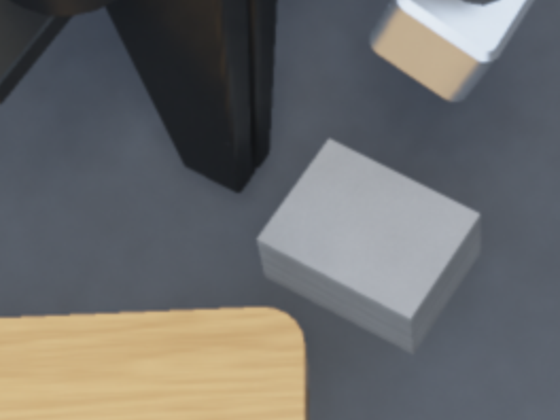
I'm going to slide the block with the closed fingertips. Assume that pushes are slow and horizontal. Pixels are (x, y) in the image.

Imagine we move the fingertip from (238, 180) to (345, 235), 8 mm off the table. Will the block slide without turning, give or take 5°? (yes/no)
yes
